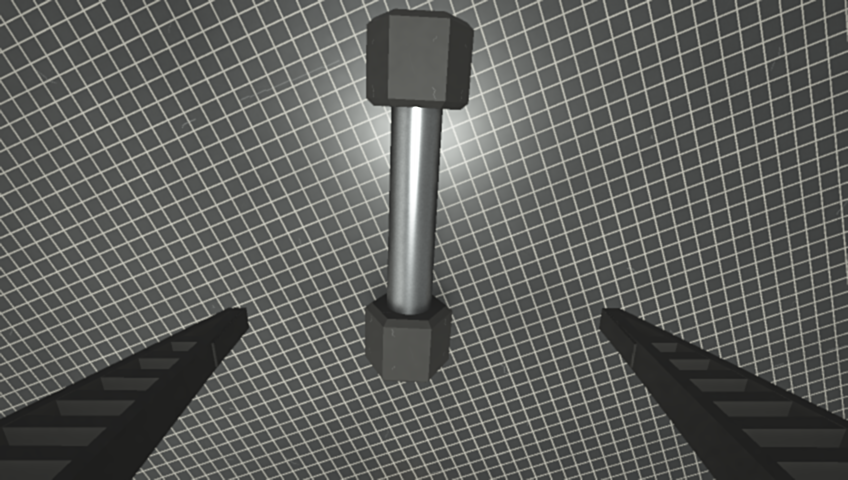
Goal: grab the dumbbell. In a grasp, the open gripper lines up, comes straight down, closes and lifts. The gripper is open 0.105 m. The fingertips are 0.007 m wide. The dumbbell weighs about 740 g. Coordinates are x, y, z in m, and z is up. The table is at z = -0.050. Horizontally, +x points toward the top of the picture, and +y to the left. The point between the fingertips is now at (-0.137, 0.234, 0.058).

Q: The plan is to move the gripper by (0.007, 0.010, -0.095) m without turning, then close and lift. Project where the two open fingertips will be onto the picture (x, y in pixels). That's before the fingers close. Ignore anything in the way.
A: (303, 215) and (506, 215)

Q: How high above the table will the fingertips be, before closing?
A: 0.013 m

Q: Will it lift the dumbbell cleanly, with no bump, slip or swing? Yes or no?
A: Yes

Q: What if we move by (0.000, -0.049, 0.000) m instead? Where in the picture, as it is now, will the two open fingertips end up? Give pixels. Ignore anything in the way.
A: (411, 317) and (763, 318)

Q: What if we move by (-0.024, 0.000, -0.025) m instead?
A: (284, 341) and (563, 341)
